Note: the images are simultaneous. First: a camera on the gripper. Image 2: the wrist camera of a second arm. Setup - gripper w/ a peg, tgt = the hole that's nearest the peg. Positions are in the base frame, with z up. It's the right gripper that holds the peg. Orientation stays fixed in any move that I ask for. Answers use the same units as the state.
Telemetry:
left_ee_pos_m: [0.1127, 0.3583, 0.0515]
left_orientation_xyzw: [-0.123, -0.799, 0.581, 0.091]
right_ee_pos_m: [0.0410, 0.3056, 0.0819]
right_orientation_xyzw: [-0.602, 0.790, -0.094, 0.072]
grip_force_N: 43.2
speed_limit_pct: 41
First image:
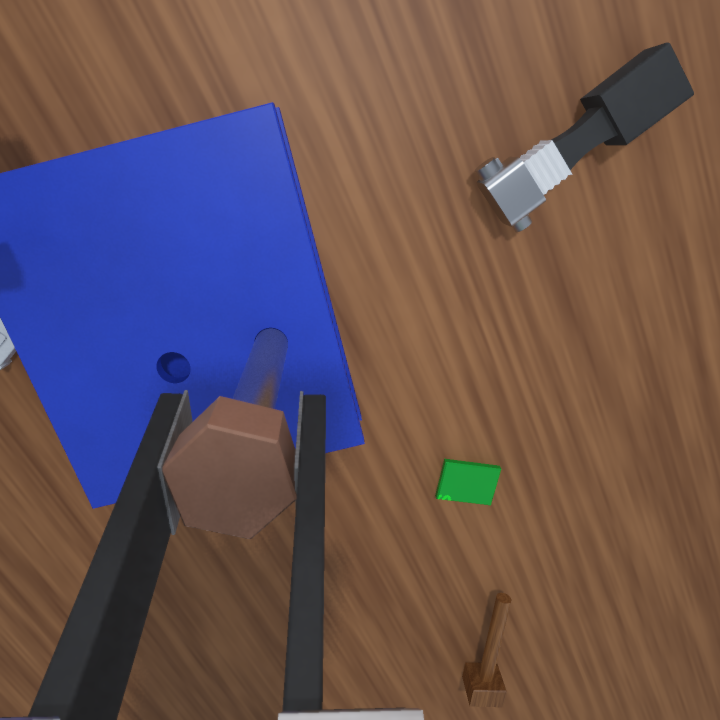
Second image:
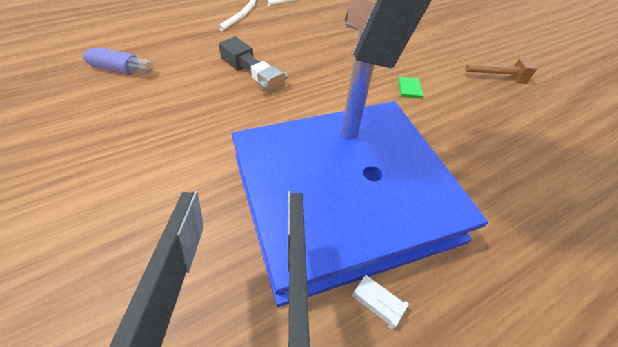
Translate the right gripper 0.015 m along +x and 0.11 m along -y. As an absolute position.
[0.0560, 0.1956, 0.0819]
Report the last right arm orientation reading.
[-0.602, 0.790, -0.094, 0.072]
